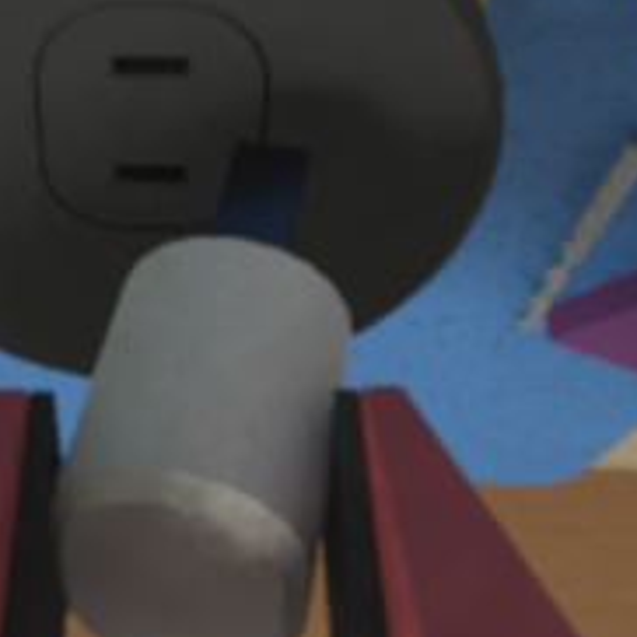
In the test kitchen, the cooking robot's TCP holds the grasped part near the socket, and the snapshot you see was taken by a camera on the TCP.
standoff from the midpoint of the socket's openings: 11.2 mm
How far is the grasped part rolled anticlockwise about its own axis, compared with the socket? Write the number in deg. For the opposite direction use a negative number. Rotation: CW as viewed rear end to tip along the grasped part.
2.0
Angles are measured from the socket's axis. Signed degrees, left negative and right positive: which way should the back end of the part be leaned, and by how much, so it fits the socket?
+12.3°
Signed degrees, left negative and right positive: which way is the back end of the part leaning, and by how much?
-12.3°
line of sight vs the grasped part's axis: 42.9°
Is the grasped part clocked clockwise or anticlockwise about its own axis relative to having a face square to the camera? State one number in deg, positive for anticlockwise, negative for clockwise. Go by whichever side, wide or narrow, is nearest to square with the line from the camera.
9.4
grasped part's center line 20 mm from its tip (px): (228, 374)
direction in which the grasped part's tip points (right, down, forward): [0.23, -0.65, 0.72]
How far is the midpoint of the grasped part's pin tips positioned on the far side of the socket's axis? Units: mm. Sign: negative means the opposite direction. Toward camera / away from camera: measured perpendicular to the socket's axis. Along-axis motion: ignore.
0.5
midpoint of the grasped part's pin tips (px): (272, 203)
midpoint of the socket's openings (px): (151, 123)
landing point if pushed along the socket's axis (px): (266, 126)
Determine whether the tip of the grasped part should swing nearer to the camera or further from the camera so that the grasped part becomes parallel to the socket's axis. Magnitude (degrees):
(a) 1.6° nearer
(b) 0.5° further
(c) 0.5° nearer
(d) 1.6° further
d
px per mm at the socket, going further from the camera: 8.5
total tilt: 12.4°
